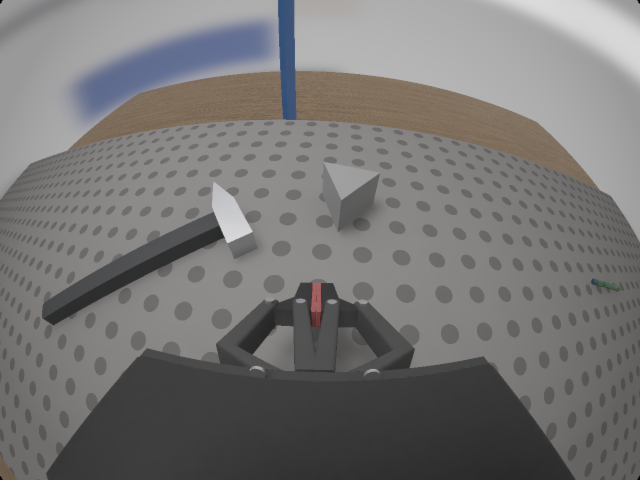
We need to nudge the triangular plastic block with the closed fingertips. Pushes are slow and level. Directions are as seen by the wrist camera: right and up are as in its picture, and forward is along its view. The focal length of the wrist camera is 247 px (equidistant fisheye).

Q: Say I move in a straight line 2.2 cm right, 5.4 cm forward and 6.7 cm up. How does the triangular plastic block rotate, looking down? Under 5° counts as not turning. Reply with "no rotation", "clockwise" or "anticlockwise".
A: no rotation

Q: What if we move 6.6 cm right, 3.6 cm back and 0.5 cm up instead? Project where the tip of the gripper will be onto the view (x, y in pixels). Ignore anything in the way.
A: (448, 289)
